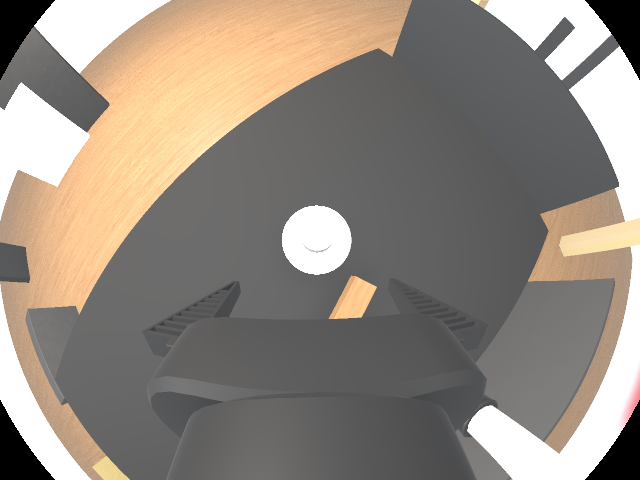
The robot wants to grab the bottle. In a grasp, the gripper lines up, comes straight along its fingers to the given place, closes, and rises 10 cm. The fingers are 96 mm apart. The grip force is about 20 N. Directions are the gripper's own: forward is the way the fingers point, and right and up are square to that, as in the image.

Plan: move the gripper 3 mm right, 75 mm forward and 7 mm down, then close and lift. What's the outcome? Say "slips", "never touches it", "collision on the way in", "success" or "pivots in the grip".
success

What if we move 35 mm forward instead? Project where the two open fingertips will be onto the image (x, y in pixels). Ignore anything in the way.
(252, 265) and (374, 263)

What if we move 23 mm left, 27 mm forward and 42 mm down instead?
(232, 313) and (345, 314)
